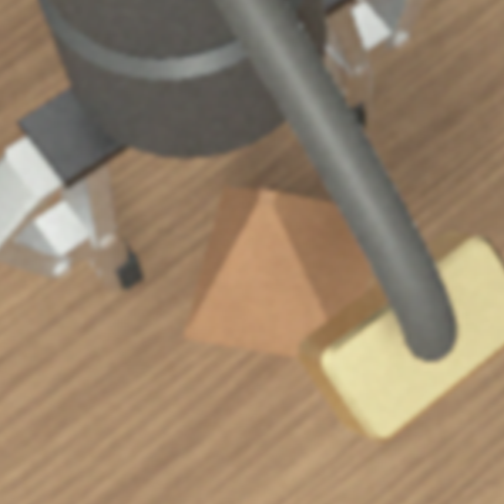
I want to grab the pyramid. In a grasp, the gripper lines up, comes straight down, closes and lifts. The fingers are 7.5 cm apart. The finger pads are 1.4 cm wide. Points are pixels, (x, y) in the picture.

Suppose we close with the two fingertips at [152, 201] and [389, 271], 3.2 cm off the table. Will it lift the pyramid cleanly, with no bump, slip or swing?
Yes.
